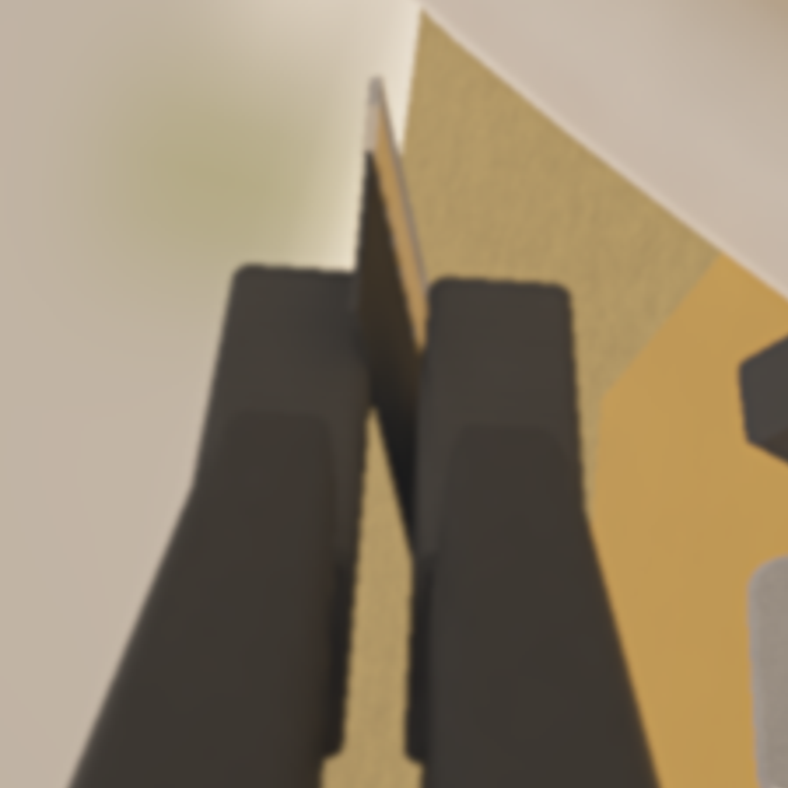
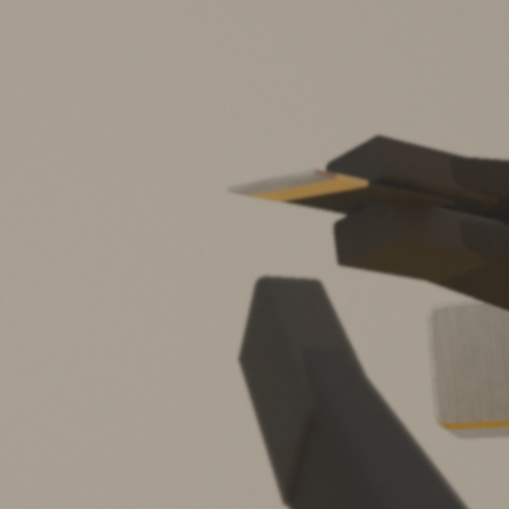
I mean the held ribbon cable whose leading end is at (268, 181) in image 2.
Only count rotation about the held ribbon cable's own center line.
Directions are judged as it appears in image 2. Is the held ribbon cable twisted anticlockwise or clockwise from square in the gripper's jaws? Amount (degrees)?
14.5 degrees clockwise

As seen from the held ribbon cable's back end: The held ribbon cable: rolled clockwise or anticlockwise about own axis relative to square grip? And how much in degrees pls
14.5 degrees anticlockwise

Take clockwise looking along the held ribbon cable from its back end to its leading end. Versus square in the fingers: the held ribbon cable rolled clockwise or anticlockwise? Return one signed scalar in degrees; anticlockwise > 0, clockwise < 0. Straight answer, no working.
14.5
